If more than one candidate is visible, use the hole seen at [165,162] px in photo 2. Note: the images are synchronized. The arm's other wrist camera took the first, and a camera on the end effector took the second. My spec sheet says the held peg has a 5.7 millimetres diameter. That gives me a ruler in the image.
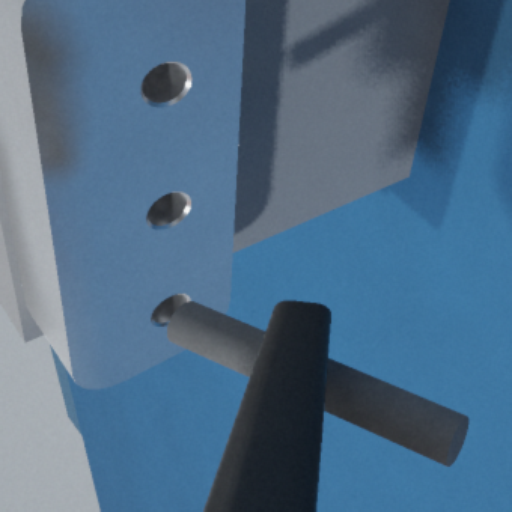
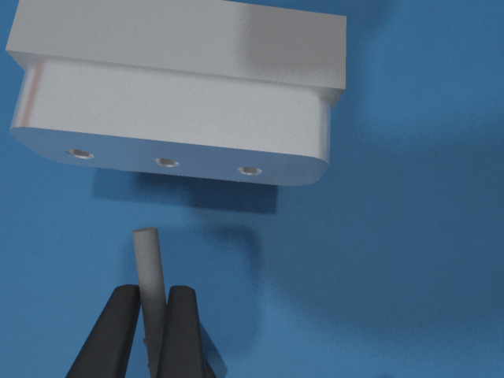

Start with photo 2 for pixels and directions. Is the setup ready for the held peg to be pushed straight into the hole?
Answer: Not yet. Tilt the held peg's back end 15 degrees left and 15 degrees toward the camera, pivoting on its tip. Move the held peg 2.6 mm right and 7.8 mm away from the camera. Then slide it straight in.
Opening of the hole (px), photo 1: (169, 210)
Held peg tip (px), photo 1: (183, 322)
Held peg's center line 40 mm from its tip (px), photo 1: (453, 439)
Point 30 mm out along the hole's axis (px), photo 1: (283, 339)
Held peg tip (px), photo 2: (145, 229)
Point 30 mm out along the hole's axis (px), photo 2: (149, 276)
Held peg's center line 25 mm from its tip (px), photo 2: (157, 332)
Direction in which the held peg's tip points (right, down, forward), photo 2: [-0.10, -0.99, -0.06]
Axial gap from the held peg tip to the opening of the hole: 19.4 mm
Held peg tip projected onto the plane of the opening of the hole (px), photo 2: (156, 151)
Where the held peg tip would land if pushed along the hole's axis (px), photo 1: (114, 236)
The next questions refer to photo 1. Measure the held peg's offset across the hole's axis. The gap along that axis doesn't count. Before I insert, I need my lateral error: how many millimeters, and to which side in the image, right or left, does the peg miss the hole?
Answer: 7.9 mm, left
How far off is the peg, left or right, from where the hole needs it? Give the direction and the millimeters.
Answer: 7.9 mm left
